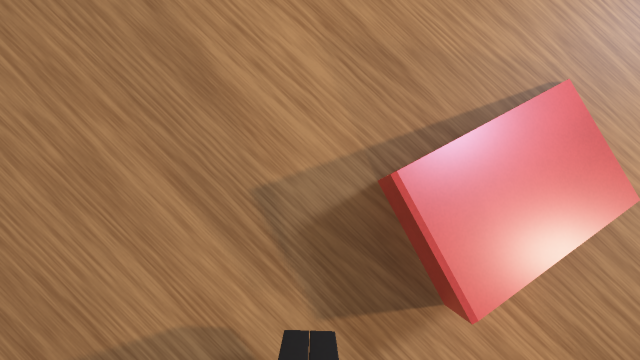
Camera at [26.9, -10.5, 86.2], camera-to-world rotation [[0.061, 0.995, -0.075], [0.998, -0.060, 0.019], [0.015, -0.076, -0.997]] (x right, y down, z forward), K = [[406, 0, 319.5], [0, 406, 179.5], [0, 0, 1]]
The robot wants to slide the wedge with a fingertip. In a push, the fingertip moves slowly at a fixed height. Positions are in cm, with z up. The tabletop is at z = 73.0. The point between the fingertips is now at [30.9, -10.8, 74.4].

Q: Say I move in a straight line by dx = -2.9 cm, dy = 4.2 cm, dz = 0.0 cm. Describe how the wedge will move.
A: It slides along with almost no turn.
